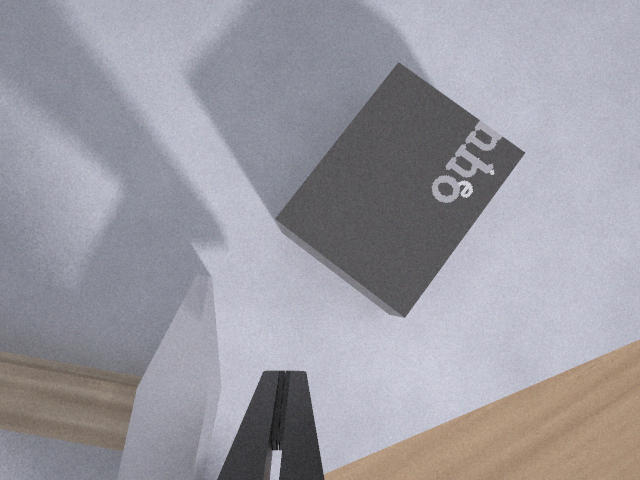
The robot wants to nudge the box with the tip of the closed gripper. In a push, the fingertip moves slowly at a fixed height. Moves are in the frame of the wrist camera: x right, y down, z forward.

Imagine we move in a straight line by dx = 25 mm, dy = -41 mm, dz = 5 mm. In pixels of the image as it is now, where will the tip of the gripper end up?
(358, 253)

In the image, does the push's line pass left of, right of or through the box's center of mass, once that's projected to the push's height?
Through it

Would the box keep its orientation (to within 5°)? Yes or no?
Yes

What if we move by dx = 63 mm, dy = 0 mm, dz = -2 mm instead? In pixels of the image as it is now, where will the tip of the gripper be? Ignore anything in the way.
(475, 376)

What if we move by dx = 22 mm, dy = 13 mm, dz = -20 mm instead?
(353, 439)
